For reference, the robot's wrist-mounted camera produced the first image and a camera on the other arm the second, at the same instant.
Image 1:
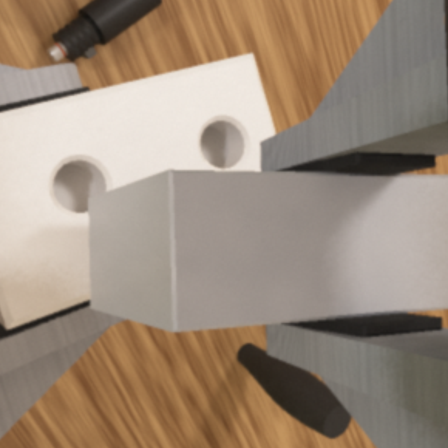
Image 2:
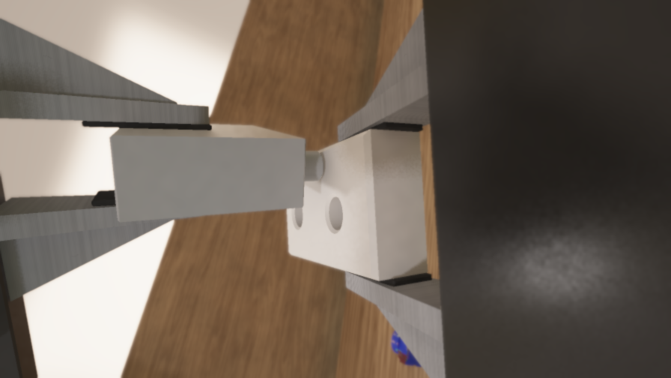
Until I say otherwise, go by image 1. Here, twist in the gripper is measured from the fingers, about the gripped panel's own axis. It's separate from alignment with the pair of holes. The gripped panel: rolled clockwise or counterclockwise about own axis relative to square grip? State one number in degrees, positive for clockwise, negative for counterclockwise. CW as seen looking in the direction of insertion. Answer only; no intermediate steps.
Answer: 0

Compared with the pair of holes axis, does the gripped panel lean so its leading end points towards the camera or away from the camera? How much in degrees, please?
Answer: 0 degrees

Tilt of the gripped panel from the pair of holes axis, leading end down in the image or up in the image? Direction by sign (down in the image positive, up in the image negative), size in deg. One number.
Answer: +1

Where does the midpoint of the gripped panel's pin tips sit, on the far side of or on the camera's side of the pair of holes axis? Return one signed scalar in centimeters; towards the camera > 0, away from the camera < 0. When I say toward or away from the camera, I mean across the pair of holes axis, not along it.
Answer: -0.91

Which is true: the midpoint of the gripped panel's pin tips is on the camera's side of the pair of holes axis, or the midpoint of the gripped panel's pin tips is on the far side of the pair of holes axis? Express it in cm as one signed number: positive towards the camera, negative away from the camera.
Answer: -0.91

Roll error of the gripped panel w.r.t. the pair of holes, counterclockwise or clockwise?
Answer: Clockwise

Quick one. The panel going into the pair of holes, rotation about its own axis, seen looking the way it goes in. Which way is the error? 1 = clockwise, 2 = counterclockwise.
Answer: 1

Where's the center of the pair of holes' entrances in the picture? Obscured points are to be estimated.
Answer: [156, 164]

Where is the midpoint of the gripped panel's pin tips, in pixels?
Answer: [214, 249]

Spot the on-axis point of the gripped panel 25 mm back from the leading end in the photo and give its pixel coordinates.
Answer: [274, 247]

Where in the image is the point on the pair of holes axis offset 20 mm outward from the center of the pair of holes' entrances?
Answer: [195, 152]

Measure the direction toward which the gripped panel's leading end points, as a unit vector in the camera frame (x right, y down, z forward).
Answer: [-0.43, 0.04, 0.90]

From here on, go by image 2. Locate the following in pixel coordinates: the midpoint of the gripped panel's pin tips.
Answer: [300, 158]

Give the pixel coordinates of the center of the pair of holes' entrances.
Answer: [313, 214]

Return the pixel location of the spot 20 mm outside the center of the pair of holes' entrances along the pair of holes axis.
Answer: [249, 217]

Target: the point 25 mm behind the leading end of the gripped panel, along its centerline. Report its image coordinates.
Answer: [222, 159]

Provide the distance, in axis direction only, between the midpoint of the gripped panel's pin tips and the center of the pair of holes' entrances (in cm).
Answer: 0.12

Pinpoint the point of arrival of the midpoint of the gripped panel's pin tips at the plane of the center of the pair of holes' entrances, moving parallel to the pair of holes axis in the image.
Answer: [303, 158]

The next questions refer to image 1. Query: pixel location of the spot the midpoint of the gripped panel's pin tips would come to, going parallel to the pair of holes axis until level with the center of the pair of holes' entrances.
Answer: [212, 249]

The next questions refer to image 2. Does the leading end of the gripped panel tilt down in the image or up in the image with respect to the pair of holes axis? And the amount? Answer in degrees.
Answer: 1 degree up

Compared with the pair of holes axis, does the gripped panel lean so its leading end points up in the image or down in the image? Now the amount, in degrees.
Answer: 1 degree up
